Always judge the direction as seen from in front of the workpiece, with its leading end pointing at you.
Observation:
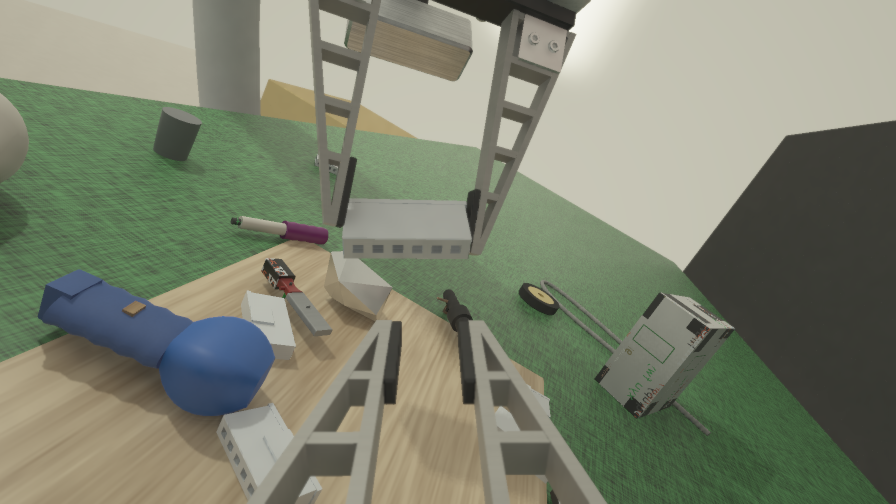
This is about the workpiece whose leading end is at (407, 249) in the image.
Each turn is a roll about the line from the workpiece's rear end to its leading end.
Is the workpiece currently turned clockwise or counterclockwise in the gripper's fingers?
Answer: Counterclockwise
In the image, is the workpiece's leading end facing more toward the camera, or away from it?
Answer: Toward
